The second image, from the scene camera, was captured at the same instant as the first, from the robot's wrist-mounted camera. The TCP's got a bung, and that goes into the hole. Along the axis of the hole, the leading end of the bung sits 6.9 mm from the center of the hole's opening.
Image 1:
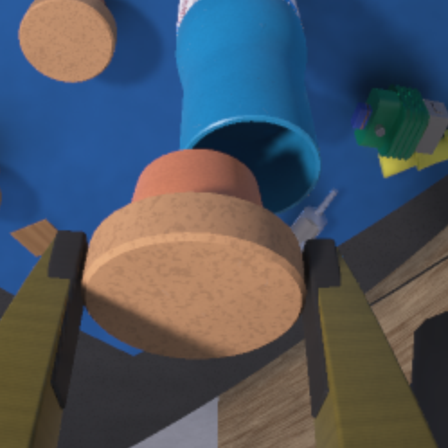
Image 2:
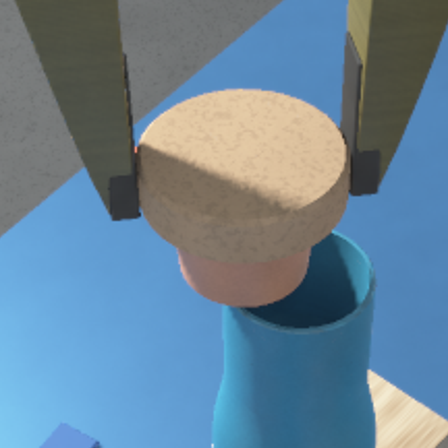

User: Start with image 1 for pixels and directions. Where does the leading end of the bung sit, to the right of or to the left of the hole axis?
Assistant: Left
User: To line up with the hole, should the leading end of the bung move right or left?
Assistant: Right
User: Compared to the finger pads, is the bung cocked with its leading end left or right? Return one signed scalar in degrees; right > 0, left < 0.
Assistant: 0
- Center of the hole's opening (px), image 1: (250, 173)
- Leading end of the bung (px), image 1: (197, 194)
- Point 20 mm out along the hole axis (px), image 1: (254, 238)
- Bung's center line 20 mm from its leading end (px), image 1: (194, 264)
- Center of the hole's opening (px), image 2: (298, 274)
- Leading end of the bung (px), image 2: (243, 259)
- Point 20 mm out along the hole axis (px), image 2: (300, 207)
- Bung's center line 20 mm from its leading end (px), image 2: (243, 190)
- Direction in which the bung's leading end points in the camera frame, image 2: [0.04, 0.80, 0.60]
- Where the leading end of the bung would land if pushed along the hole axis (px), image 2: (244, 282)
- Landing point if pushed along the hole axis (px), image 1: (198, 173)
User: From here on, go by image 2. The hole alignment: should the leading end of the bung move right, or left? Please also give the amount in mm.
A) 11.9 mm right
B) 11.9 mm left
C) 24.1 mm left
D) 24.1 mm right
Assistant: A
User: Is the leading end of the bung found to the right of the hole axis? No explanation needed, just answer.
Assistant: No
